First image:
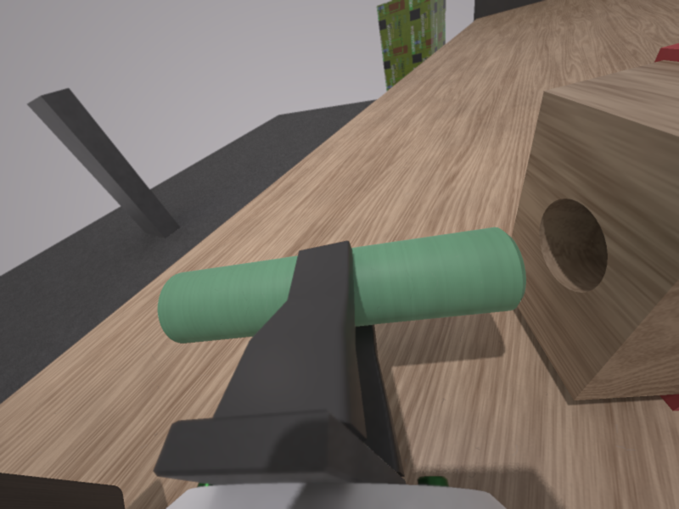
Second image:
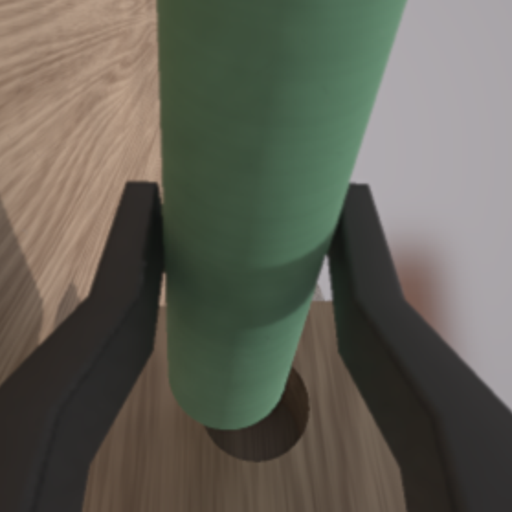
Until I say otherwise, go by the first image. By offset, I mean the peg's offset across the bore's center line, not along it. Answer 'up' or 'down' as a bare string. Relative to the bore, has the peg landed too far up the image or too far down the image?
down
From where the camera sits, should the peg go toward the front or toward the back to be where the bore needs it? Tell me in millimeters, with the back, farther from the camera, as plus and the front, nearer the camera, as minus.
-7 mm
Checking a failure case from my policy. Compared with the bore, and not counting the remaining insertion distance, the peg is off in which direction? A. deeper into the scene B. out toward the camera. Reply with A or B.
A
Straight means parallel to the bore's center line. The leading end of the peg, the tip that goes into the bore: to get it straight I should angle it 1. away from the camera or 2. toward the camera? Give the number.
2
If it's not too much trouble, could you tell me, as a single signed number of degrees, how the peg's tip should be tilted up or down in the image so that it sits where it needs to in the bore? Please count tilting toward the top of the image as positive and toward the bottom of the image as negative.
+2°
